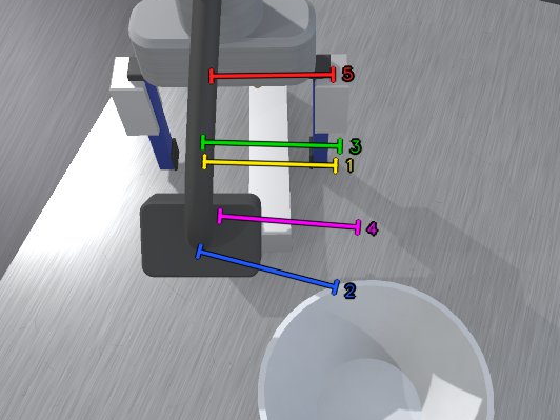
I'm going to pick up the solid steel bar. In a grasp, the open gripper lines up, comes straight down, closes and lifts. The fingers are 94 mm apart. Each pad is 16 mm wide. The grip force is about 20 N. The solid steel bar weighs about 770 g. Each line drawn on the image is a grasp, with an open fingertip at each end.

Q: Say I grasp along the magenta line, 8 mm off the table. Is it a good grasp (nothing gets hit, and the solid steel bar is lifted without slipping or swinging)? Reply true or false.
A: false
